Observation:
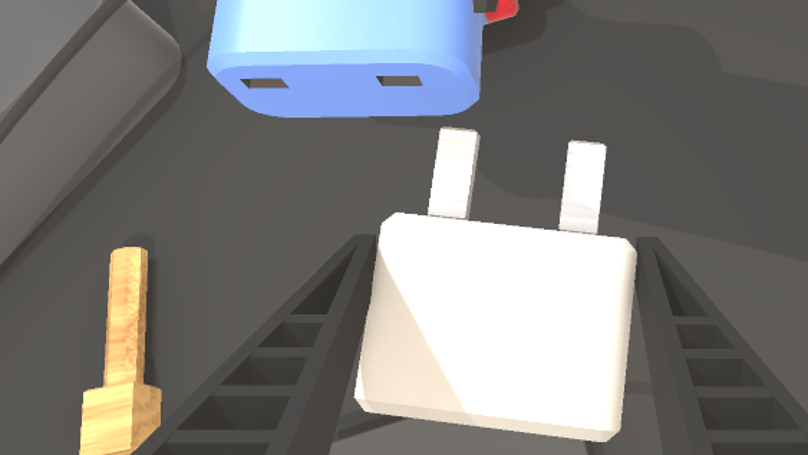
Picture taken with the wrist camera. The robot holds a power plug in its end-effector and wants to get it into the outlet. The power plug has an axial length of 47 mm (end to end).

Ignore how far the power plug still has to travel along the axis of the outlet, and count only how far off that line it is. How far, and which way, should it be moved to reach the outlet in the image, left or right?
32.0 mm left
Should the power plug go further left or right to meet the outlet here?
left
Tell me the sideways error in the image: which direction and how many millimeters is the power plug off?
Right, 32.0 mm
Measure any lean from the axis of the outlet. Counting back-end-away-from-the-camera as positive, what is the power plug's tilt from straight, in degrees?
9.7 degrees
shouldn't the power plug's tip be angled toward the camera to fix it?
no
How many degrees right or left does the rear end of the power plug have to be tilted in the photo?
4.8° right.
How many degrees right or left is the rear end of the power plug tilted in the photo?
4.8° left.
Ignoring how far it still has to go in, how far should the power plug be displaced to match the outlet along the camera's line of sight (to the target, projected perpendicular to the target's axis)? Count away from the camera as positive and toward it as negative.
-9.3 mm
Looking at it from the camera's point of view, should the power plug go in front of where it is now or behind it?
front
